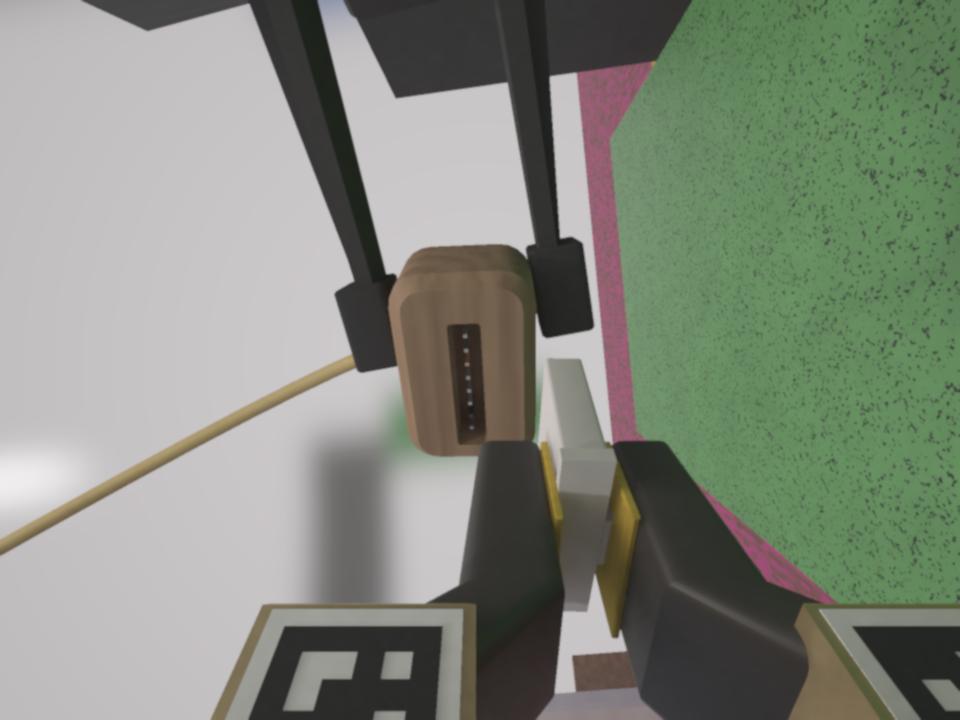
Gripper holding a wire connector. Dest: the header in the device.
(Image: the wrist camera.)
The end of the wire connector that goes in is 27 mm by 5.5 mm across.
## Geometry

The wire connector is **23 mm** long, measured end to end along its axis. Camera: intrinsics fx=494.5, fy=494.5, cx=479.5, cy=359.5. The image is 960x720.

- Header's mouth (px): [468, 388]
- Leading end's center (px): [556, 427]
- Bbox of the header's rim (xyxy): [446, 323, 487, 445]
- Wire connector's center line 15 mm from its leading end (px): [567, 497]
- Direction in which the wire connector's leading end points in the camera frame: [0.02, -0.53, 0.85]
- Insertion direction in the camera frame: [0.03, -0.50, 0.87]
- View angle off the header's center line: 34°
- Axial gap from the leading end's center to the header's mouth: 13.9 mm
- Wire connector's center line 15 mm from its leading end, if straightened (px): [567, 494]
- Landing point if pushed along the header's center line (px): [548, 381]
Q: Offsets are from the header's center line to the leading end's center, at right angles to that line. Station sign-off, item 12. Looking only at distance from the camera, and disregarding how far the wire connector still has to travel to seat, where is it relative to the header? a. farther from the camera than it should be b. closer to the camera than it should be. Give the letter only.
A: b
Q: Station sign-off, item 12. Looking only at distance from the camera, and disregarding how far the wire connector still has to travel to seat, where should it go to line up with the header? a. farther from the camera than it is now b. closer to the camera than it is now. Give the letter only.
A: a
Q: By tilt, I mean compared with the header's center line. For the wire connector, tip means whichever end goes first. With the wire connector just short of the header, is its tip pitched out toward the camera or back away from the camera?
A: Out toward the camera
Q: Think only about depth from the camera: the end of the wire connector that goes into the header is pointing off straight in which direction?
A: Toward the camera
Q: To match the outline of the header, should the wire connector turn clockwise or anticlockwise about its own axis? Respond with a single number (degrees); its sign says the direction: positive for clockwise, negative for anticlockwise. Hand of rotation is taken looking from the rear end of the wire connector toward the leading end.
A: -3
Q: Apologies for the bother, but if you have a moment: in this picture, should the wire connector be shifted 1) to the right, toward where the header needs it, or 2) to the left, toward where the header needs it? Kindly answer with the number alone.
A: 2
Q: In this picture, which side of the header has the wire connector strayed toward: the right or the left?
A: It has strayed toward the right.
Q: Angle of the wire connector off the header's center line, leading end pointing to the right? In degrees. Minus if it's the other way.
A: -1
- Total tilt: 2°
